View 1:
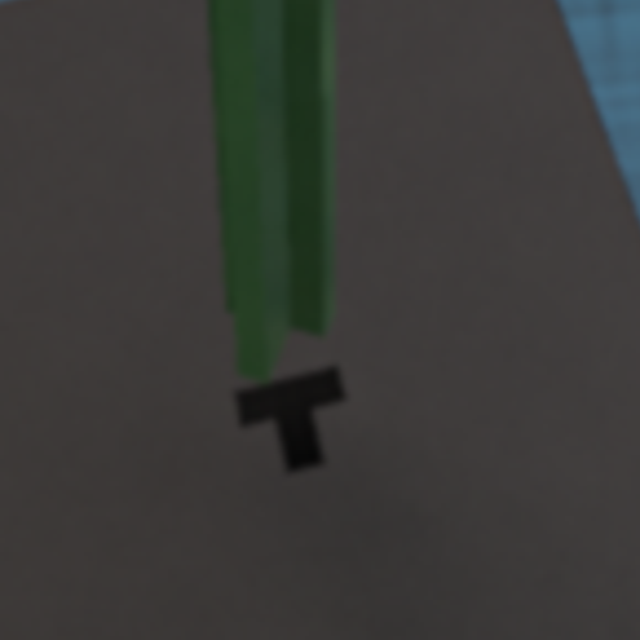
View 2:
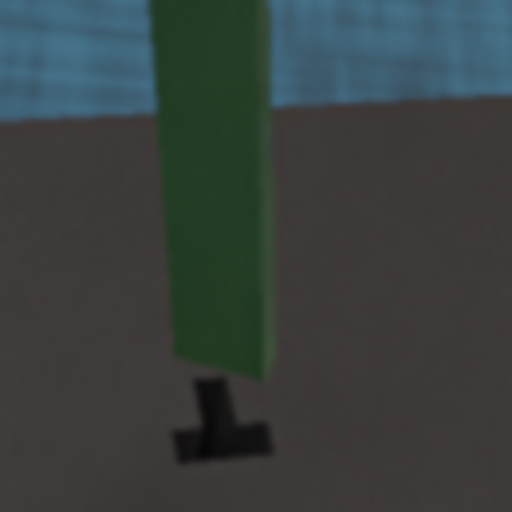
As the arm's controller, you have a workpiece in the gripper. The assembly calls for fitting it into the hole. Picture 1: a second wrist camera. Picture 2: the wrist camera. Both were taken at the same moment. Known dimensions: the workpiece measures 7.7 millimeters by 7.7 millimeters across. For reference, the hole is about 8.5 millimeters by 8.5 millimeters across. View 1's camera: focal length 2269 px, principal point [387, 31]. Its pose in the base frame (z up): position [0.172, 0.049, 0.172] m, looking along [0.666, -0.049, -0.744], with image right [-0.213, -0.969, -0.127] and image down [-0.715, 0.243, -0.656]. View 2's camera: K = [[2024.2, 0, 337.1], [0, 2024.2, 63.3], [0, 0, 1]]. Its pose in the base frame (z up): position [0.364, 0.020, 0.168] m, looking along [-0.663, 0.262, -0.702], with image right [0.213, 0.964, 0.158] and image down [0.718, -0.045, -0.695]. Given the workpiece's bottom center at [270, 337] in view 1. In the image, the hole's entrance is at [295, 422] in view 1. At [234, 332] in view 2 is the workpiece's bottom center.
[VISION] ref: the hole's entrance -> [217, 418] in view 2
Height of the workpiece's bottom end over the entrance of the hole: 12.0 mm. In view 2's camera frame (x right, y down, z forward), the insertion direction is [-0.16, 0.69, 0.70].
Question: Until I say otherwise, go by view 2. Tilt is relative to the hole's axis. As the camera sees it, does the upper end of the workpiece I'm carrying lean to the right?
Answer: No
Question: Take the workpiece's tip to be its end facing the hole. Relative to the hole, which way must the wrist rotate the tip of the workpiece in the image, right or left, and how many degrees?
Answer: Left, 8 degrees
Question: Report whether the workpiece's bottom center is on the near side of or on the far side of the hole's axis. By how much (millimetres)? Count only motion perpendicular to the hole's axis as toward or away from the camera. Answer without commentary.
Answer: Far side, 0.1 mm
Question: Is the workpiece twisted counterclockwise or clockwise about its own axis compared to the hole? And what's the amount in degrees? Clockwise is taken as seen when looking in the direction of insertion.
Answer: Clockwise, 29°
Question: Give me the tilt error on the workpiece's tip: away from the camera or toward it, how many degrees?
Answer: Away from the camera, 3°
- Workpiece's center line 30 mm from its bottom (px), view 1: [259, 61]
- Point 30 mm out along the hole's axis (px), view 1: [225, 187]
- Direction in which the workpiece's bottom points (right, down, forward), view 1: [-0.02, 0.68, 0.73]
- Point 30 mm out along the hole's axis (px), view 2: [264, 191]
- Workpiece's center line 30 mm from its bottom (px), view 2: [225, 85]
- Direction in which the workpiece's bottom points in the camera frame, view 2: [-0.02, 0.68, 0.73]
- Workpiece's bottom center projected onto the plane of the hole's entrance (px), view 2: [217, 416]
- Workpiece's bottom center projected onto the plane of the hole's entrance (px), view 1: [295, 424]
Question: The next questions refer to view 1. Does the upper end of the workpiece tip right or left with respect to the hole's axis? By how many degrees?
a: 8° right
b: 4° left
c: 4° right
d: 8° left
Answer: a
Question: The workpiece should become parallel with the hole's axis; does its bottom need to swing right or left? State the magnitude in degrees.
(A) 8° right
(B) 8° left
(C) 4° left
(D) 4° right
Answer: A
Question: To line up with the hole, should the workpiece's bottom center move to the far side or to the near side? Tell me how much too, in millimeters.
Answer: Far side, 0.1 mm
